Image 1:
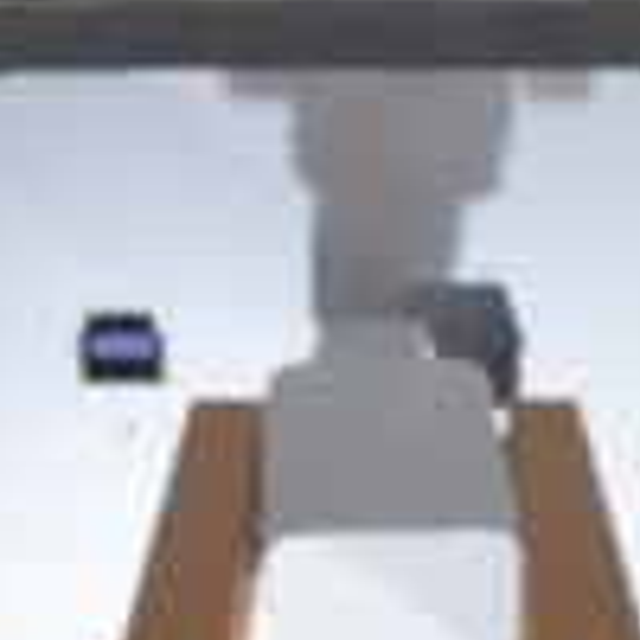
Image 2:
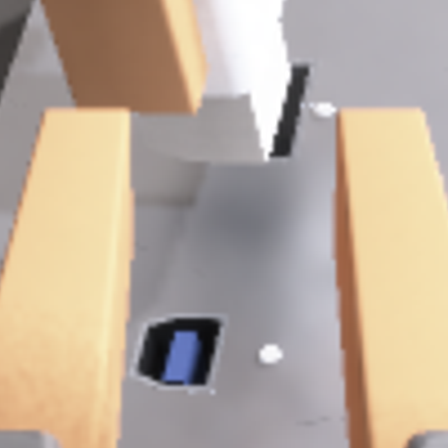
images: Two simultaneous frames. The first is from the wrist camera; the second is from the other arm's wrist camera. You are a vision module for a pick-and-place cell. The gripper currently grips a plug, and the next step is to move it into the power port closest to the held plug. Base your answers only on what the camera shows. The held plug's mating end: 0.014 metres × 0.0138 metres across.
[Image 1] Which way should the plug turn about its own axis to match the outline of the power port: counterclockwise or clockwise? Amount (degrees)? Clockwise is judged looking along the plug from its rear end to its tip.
0 degrees
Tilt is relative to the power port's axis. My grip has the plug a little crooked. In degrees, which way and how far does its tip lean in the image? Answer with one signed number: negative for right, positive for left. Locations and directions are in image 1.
3°
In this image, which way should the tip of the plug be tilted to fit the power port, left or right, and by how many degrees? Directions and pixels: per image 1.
Right, 3 degrees
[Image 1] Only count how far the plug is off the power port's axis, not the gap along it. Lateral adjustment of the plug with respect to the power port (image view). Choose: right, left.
Right
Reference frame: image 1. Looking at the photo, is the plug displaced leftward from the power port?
Yes
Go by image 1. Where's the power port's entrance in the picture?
[454, 346]
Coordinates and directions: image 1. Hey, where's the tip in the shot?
[371, 384]
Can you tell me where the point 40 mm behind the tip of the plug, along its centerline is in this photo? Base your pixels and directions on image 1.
[390, 599]
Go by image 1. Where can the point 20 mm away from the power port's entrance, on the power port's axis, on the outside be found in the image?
[461, 436]
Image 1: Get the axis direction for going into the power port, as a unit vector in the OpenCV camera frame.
[0.00, -0.50, 0.87]
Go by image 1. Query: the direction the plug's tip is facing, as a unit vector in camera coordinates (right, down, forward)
[-0.04, -0.49, 0.87]
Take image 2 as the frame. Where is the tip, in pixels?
[217, 118]
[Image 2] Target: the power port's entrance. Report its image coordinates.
[239, 109]
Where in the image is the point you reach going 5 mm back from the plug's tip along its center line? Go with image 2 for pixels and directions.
[208, 85]
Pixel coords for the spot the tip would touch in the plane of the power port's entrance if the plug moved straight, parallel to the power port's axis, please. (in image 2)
[230, 165]
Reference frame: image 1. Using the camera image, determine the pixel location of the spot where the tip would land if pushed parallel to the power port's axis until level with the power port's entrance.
[371, 352]
